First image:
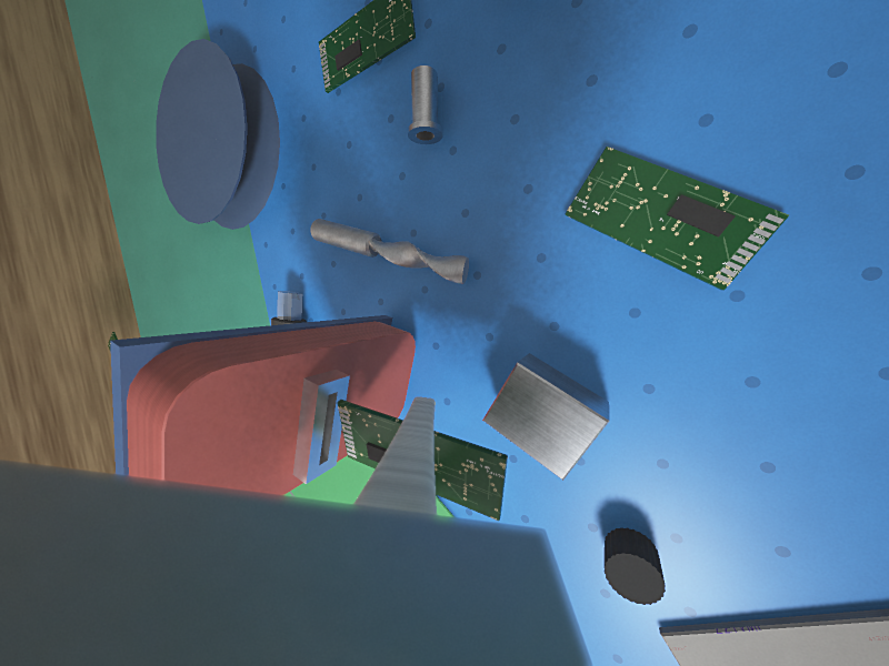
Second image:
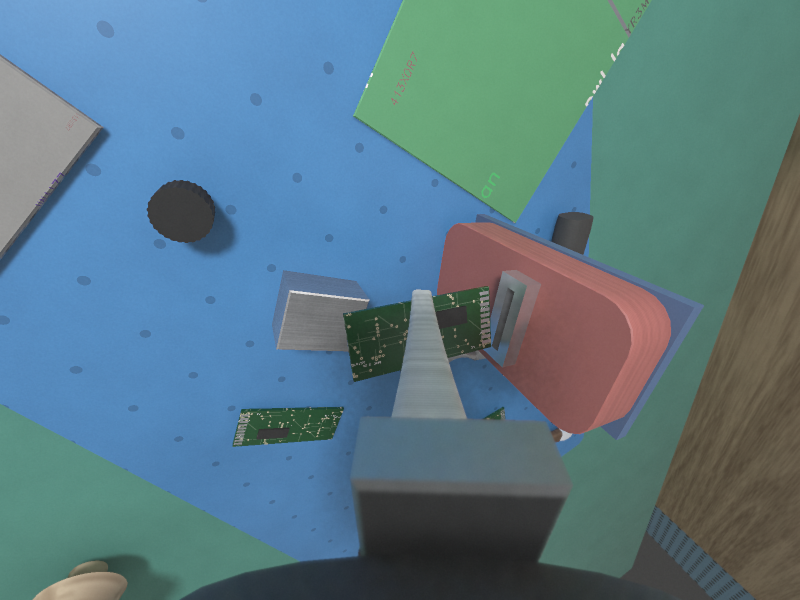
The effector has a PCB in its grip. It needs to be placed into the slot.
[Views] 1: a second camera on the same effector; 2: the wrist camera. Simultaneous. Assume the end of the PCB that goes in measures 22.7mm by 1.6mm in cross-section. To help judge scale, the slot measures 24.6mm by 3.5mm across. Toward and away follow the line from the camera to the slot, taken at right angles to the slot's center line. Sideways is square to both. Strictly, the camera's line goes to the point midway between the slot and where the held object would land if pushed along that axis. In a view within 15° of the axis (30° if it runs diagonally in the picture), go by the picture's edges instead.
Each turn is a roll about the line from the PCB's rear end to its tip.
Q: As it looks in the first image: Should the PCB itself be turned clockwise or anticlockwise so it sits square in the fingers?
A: Clockwise
